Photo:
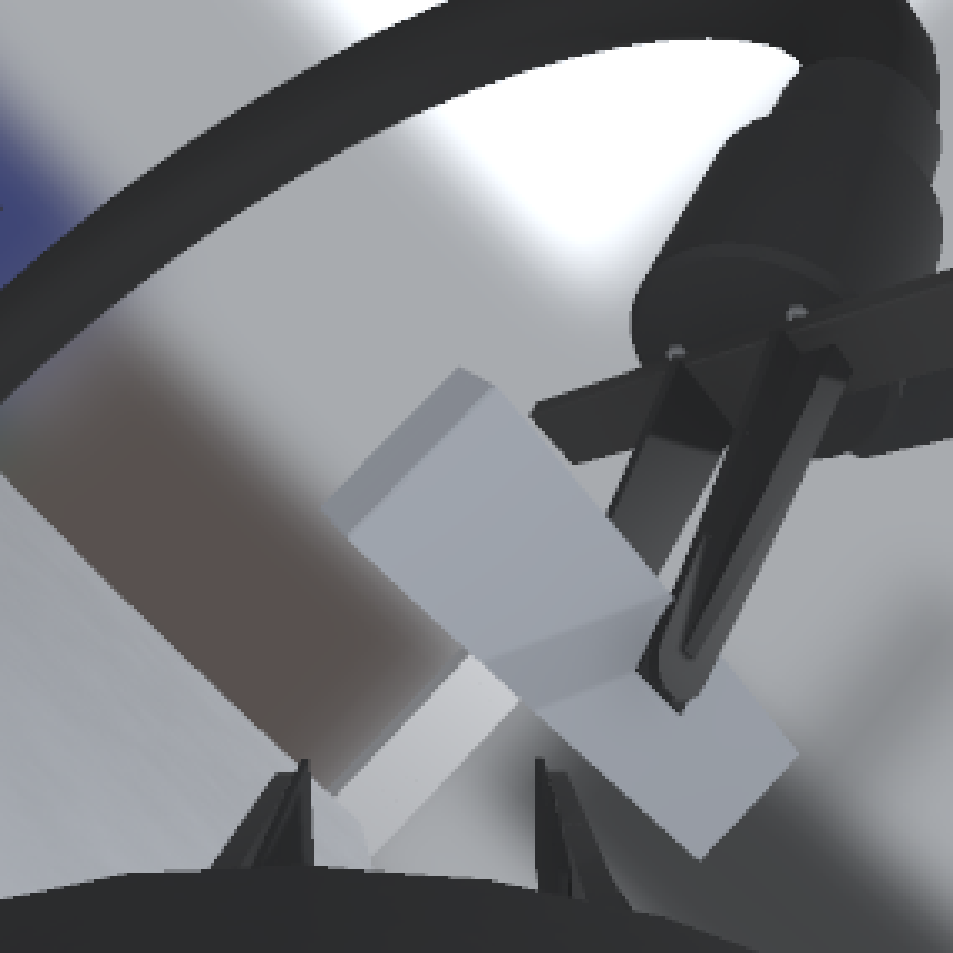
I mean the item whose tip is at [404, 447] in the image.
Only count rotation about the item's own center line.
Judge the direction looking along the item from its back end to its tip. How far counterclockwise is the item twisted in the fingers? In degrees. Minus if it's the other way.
30
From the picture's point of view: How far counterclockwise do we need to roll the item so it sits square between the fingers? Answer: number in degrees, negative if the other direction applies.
30
